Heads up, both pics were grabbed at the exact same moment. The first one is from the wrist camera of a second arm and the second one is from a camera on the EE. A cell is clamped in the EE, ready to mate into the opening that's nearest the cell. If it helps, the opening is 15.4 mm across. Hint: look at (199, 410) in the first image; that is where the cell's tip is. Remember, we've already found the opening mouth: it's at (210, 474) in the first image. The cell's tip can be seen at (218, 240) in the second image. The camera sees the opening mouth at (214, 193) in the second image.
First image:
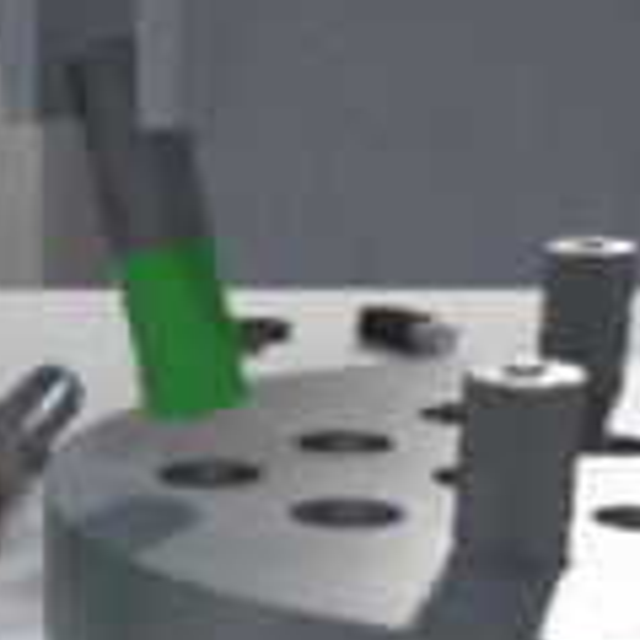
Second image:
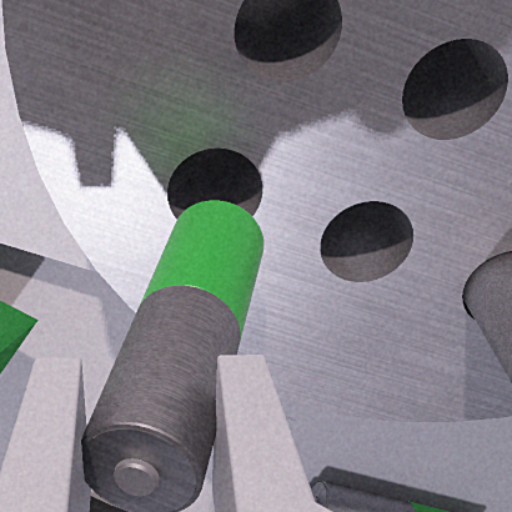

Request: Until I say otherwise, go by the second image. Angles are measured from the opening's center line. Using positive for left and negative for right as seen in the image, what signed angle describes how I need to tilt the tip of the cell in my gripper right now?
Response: 14°

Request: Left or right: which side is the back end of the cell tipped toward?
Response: Left

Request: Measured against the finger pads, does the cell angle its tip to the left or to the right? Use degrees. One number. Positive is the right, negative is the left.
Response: 14

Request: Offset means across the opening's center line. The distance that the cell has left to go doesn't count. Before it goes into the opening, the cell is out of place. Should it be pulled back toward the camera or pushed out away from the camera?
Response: Pulled back

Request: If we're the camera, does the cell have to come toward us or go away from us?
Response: toward us
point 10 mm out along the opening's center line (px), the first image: (211, 405)
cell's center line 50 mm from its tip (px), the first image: (117, 48)
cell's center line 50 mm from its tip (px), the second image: (137, 473)
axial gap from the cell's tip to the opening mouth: 9.9 mm
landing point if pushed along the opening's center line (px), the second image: (213, 211)
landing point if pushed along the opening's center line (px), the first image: (198, 479)

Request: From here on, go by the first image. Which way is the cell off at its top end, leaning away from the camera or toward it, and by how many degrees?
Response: Away from the camera, 5°

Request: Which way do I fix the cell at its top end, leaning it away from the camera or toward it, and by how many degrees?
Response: Toward the camera, 5°

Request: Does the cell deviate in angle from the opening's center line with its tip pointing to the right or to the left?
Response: right
